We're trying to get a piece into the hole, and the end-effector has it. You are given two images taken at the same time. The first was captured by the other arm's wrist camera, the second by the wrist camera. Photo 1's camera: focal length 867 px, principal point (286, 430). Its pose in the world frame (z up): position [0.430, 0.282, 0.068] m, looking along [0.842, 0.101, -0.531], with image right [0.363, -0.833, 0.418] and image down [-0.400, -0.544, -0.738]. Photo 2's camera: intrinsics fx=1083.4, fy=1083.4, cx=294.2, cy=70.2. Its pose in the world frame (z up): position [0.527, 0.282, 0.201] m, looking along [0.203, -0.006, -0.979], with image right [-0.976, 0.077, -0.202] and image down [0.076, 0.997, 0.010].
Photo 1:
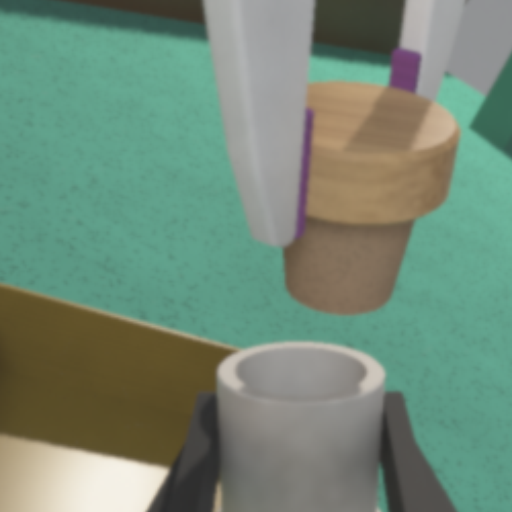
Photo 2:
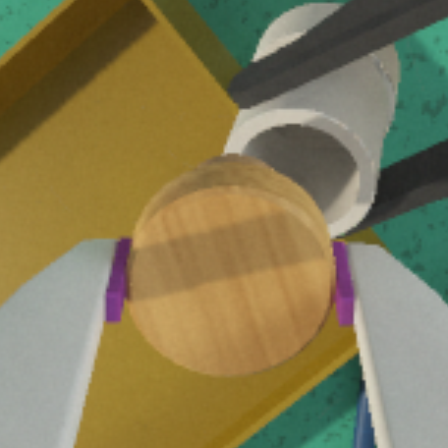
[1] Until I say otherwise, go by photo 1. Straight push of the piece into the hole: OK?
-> No. Swing the piece's tail end 4° to the left and 14° further from the camera, pivoting on its leading end. Move the piece 6.7 mm to the left and 7.9 mm nearer to the camera. Then push it straight in.
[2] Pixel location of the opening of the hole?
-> (300, 369)
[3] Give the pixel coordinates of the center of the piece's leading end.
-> (338, 285)
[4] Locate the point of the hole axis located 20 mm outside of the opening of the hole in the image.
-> (302, 263)
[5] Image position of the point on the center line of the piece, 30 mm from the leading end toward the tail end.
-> (357, 126)
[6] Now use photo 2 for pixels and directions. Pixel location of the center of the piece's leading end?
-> (233, 204)
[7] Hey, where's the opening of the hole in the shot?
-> (297, 178)
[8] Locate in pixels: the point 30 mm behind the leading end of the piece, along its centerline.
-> (231, 281)
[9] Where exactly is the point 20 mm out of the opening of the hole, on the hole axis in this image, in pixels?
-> (281, 238)
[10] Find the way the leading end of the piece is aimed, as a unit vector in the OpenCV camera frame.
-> [-0.04, -0.29, 0.96]
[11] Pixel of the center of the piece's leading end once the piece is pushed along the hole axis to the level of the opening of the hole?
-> (247, 164)
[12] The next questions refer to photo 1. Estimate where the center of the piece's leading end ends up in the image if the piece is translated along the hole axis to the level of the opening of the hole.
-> (336, 355)
